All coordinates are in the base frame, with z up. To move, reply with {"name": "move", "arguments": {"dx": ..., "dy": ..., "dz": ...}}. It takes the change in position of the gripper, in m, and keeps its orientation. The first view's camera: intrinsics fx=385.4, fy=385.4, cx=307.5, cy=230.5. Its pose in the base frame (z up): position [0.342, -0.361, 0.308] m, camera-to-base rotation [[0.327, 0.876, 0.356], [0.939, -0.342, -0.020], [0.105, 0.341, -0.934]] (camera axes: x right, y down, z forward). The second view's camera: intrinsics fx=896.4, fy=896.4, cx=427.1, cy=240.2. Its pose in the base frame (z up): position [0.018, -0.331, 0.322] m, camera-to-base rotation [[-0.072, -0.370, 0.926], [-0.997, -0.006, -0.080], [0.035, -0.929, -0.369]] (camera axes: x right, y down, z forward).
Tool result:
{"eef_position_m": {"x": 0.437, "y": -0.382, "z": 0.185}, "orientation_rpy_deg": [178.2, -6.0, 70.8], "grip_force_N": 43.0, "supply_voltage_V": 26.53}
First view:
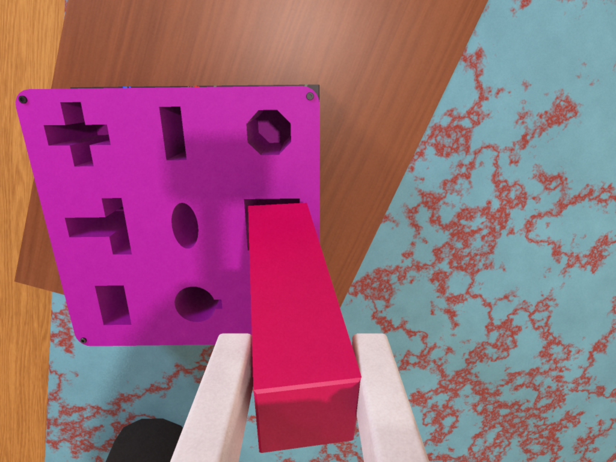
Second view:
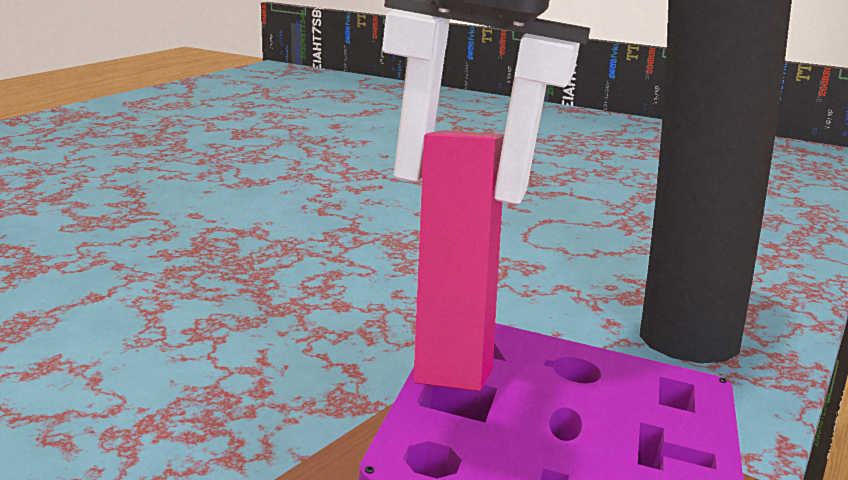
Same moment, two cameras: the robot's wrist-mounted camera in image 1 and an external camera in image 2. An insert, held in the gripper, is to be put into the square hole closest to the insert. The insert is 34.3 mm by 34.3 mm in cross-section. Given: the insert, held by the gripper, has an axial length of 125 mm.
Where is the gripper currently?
{"x": 0.437, "y": -0.382, "z": 0.185}
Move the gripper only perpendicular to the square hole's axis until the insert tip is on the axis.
{"name": "move", "arguments": {"dx": 0.000, "dy": -0.005, "dz": 0.000}}
